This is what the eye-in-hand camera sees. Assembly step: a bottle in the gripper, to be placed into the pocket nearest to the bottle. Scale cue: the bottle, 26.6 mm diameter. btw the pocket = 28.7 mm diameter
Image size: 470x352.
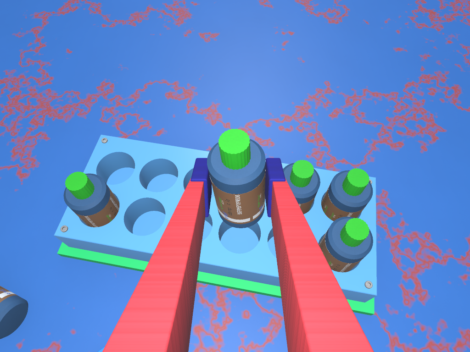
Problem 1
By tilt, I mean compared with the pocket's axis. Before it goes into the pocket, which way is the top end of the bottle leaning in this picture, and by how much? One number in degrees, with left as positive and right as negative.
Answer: 3.3°

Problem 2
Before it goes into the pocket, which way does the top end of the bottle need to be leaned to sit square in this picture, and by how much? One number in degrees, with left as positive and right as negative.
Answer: -3.3°

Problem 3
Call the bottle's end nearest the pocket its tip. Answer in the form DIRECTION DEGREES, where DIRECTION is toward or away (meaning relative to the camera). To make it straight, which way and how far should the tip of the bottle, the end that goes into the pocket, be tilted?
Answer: away 2.0

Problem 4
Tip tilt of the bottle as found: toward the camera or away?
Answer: As found, the tip is tilted 2.0° toward the camera.
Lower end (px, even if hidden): [241, 207]
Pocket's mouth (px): [239, 232]
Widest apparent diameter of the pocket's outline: 42 px
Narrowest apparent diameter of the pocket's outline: 40 px
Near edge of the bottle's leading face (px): [241, 226]
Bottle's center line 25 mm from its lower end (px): [239, 186]
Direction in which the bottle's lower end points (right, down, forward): [0.06, 0.53, 0.85]
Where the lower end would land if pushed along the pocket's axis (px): [240, 233]
